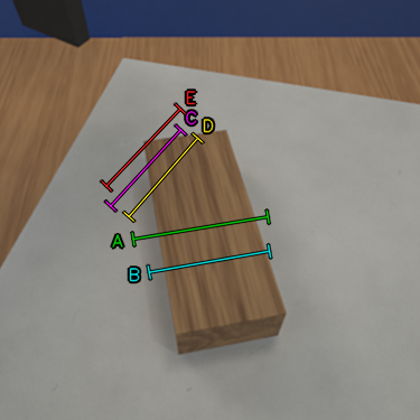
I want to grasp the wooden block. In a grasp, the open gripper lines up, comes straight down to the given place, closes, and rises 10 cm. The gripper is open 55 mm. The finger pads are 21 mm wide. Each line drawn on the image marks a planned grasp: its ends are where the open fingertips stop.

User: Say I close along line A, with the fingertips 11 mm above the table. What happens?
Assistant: It's held firmly, and lifts cleanly.
